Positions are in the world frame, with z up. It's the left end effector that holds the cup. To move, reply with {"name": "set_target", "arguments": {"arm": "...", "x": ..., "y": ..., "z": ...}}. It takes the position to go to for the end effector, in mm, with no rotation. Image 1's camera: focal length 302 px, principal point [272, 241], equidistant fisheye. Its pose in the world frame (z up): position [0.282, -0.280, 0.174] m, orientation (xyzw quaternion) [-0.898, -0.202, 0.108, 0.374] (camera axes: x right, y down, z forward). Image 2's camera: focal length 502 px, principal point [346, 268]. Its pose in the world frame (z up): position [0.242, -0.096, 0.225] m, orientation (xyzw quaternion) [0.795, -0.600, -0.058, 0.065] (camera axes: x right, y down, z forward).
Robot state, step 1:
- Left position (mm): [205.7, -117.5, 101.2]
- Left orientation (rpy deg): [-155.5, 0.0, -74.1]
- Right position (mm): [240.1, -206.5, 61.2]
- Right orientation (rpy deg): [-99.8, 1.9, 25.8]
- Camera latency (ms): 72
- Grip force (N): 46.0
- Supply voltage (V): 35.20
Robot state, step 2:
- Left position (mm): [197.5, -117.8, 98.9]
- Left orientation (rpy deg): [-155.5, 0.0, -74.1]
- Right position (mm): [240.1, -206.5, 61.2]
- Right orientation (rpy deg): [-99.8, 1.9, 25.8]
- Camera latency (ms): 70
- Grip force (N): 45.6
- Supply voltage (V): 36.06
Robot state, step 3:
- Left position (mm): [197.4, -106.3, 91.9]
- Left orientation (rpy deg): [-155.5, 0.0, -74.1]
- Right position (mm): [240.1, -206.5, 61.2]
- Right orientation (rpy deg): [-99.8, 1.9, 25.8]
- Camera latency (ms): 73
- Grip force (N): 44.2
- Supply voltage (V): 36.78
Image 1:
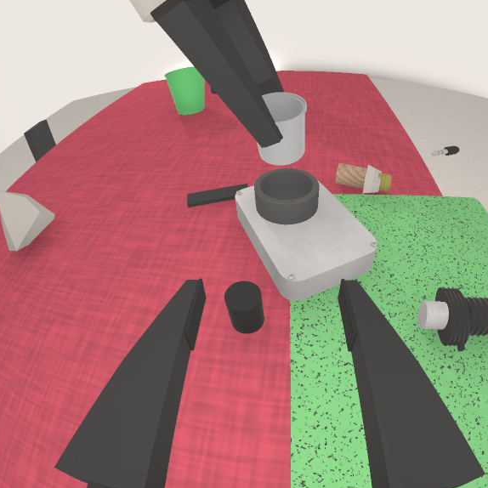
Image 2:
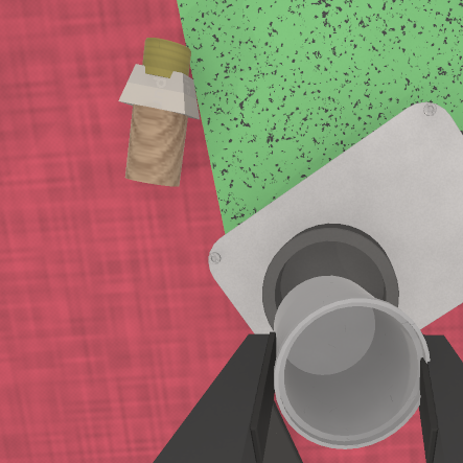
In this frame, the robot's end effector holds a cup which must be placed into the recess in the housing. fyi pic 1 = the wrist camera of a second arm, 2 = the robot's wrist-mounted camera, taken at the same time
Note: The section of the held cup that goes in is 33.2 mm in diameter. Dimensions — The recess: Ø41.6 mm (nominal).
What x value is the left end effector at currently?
197.4 mm
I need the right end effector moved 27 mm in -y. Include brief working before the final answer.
Now at [240.1, -206.5, 61.2]
Move by [0.0, -27.0, 0.0]
x: 240.1 + 0.0 = 240.1
y: -206.5 - 27.0 = -233.5
z: 61.2 + 0.0 = 61.2
Final answer: {"name": "set_target", "arguments": {"arm": "right", "x": 240.1, "y": -233.5, "z": 61.2}}
